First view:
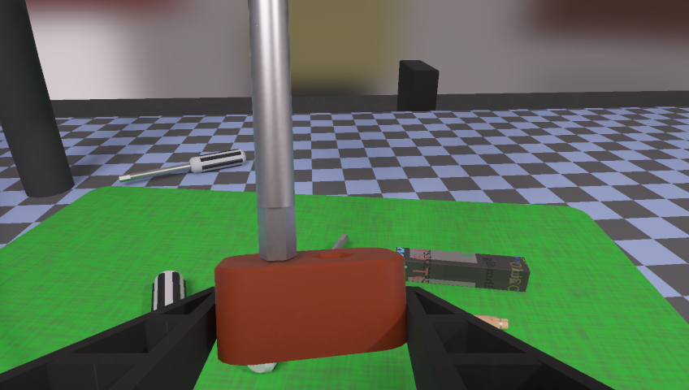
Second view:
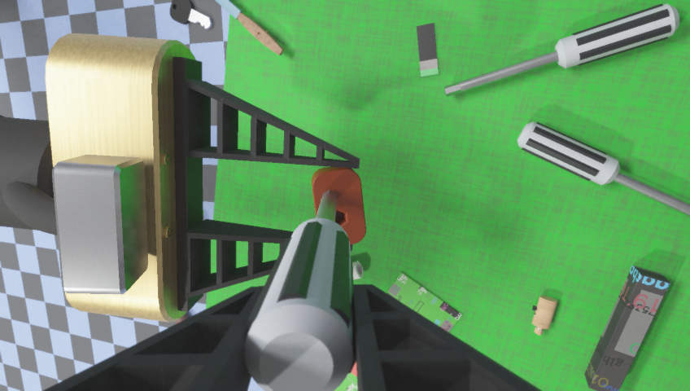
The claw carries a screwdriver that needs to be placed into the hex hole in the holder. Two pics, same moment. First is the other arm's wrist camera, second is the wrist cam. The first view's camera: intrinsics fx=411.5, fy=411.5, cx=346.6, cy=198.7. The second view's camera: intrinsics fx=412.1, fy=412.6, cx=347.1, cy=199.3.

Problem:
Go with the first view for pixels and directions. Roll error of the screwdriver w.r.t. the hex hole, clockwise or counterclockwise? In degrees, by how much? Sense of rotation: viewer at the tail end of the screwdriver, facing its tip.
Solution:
Clockwise, 6 deg
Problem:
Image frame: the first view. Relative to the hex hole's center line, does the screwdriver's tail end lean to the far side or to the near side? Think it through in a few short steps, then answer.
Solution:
Tip at x=278, y=258
30 mm back along its center line: x=271, y=93
If it were straight, that would be at x=271, y=97
The difference has a component of 5.3 px to the near side
At about 1.5 px/mm, that's 5.3 / 1.5 = 3.5 mm
Its tail end leans asin(3.5 / 30) = 7° that way, so its tip points to the far side
Answer: Near side
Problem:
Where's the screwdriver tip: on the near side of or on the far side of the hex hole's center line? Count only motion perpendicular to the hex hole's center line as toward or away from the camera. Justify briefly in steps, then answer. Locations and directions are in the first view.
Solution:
The first view: tip at x=278, y=258, hex hole at x=332, y=255
The second view: tip at x=329, y=196, hex hole at x=339, y=218
Let g be the gap along the axis, d the offset away from the first view's camera, and s the offset to the right in the first view
s ≈ -10.5 mm
In the first view it looks -0.1 mm out along the axis: 0.99 g + 0.13 d + 0.01 s = -0.1
In the second view it looks -0.1 mm across the axis (right is positive): 0.94 d - 0.33 s = -0.1
Solving: g = 0.5 mm, d = -3.8 mm
Answer: Near side
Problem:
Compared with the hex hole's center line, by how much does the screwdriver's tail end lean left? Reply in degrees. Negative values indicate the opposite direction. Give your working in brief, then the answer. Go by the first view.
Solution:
Tip at x=278, y=258
30 mm back along its center line: x=271, y=93
If it were straight, that would be at x=271, y=97
The difference has a component of 1.2 px right
At about 5.56 px/mm, that's 1.2 / 5.56 = 0.2 mm
Its tail end leans asin(0.2 / 30) = 0° that way
Answer: 0
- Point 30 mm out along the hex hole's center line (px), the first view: x=326, y=104
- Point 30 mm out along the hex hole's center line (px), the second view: x=346, y=237
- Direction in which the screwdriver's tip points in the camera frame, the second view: [0.00, -0.21, 0.98]
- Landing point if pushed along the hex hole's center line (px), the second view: x=329, y=196
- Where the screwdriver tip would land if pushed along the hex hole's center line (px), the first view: x=278, y=261
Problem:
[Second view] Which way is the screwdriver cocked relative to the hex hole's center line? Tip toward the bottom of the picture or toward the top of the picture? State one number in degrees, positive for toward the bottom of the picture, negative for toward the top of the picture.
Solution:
-1
